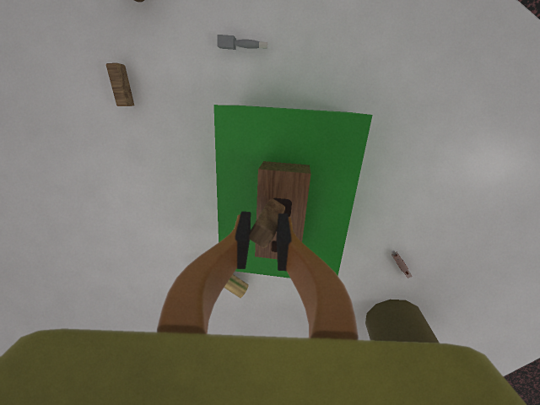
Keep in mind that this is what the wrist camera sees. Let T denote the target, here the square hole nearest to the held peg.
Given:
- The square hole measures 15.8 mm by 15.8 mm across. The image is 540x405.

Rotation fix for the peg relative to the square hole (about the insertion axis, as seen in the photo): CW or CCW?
CCW
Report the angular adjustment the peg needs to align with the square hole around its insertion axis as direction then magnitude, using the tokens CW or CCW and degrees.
CCW 27
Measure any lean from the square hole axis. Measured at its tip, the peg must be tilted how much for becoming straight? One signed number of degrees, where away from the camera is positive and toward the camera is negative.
+2°
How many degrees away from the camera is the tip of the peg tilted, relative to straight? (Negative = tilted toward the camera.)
-2°
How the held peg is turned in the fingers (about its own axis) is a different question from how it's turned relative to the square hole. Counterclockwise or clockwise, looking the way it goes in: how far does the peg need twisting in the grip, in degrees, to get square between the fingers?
counterclockwise, 27 degrees
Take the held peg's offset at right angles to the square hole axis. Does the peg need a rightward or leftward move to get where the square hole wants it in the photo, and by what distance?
Rightward, 5 mm
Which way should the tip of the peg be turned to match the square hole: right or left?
Left
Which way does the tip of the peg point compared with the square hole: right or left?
Right
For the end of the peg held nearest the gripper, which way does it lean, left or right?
left
